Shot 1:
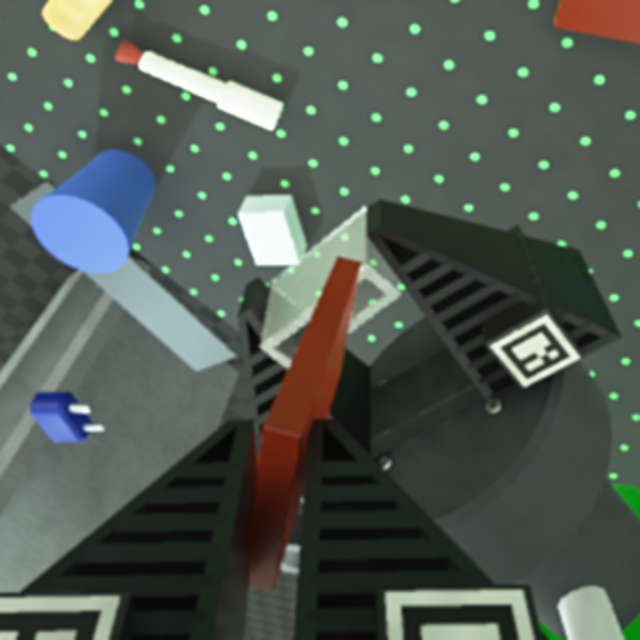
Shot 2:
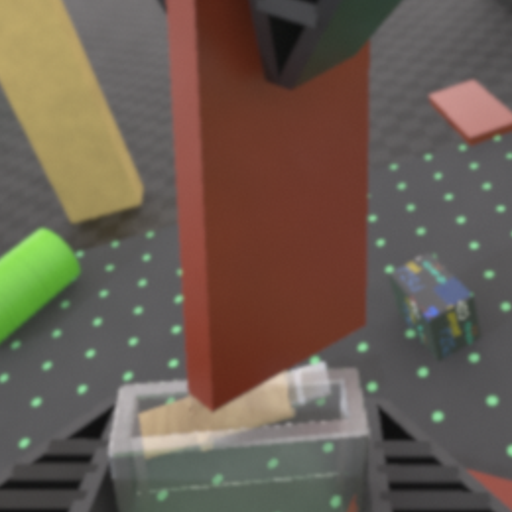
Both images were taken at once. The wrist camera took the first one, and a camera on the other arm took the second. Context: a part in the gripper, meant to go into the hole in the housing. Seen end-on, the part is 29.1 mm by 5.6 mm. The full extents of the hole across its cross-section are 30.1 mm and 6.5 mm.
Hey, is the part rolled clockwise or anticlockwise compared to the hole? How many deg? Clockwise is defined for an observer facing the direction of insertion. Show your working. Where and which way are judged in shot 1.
Across its leading end, its midline runs from (326, 313) to (350, 319)
Matched to the hole, that would run from (330, 307) to (347, 325)
So it's rolled about 38° anticlockwise
So: 38° anticlockwise

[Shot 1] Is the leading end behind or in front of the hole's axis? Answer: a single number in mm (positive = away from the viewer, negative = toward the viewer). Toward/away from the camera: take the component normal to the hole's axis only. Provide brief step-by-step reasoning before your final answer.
Shot 1: leading end at (338, 316), hole at (328, 321)
Shot 2: leading end at (284, 357), hole at (241, 407)
Let g be the gap along the axis, d the offset away from shot 1's camera, and s the offset to the right in shot 1
s ≈ 2.2 mm
In shot 1 it looks -1.3 mm out along the axis: 0.64 g + 0.77 d - 0.01 s = -1.3
In shot 2 it looks 6.0 mm out along the axis: 0.64 g - 0.52 d - 0.56 s = 6.0
Solving: g = 5.9 mm, d = -6.6 mm
So: -6.6

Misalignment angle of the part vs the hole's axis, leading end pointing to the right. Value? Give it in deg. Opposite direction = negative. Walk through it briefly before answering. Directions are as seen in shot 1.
Leading end at (338, 316)
50 mm back along its center line: (281, 476)
If it were straight, that would be at (331, 521)
The difference has a component of 52.3 px to the left
At about 6.31 px/mm, that's 52.3 / 6.31 = 8.3 mm
Its rear end leans asin(8.3 / 50) = 10° that way, so its leading end points to the right
So: 10

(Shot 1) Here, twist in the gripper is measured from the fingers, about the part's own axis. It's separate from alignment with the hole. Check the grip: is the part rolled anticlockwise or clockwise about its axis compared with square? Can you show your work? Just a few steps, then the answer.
Across its leading end, its midline runs from (326, 313) to (350, 319)
Square in the fingers, that would run from (326, 315) to (351, 317)
So it's rolled about 10° clockwise
So: Clockwise

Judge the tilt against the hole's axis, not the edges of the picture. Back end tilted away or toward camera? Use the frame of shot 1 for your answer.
toward

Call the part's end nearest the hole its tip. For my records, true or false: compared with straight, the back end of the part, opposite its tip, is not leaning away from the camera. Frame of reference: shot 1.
True

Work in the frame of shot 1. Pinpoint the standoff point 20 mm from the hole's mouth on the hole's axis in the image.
(325, 385)

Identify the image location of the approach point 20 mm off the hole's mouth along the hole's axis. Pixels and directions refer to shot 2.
(237, 300)

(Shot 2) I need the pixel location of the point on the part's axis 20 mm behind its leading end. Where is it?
(282, 228)

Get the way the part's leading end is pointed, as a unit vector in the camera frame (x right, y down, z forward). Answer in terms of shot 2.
[0.00, 0.97, 0.23]

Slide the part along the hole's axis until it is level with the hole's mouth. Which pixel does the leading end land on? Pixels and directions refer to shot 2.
(284, 386)

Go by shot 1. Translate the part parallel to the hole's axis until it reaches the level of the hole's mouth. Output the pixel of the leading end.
(339, 299)
